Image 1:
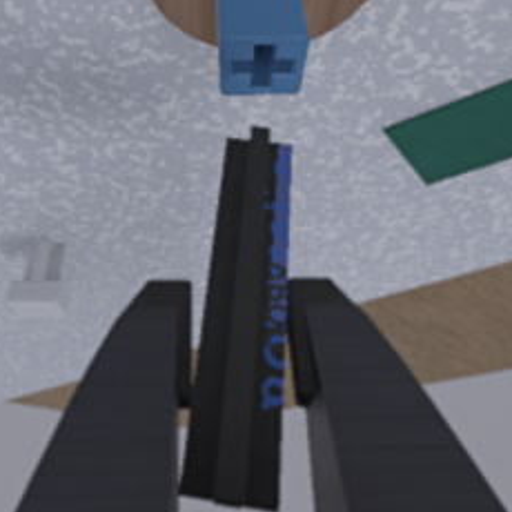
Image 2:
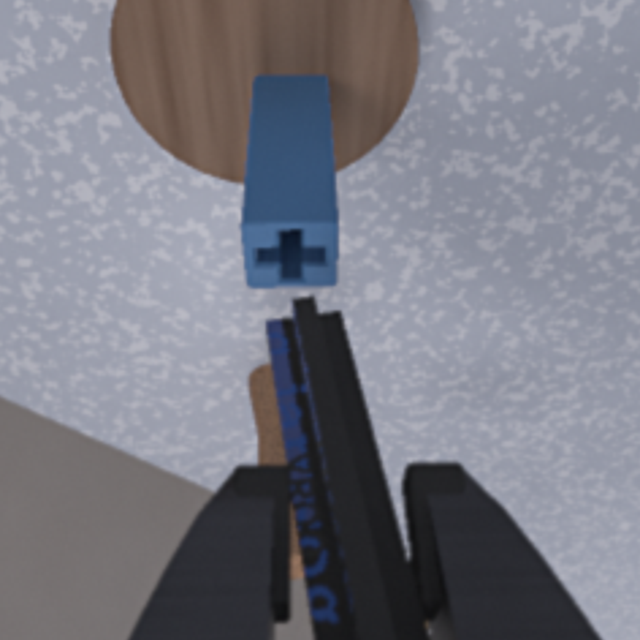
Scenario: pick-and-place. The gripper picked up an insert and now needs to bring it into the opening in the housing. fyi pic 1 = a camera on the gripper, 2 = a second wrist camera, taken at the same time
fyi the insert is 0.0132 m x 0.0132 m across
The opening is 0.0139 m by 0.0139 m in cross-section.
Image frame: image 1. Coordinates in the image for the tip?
(258, 146)
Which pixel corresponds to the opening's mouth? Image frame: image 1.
(262, 68)
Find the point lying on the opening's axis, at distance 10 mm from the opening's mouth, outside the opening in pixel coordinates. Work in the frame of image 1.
(267, 103)
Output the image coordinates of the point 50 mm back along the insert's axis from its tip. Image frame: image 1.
(233, 435)
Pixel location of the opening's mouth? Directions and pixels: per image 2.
(290, 257)
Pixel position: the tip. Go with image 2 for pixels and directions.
(303, 322)
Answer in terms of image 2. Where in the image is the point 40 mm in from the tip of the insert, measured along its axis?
(354, 565)
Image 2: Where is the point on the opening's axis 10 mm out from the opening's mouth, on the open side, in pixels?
(290, 295)
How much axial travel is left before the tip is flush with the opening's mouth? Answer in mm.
19 mm
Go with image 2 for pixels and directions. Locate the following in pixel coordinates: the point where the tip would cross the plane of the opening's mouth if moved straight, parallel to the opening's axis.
(302, 245)
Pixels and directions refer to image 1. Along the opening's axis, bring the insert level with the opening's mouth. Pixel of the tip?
(251, 78)
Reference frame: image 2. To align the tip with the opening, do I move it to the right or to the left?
left
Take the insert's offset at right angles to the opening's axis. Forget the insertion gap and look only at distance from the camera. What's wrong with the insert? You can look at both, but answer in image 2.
Too close to the camera.
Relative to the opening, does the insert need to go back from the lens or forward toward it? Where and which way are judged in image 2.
Back from the lens, 3 mm.
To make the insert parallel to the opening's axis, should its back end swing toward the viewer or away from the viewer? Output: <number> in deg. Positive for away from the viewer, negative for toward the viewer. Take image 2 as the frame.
0
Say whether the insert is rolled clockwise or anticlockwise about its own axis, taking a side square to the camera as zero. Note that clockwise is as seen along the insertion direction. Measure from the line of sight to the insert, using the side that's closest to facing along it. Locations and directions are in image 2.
clockwise
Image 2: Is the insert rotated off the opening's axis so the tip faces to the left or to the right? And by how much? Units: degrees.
left, 9°
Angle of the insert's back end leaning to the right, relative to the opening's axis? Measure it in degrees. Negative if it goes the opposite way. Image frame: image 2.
9
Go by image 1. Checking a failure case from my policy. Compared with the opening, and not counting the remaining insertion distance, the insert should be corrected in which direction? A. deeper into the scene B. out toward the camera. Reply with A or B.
B
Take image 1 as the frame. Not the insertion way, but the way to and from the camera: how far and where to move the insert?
3 mm closer to the camera
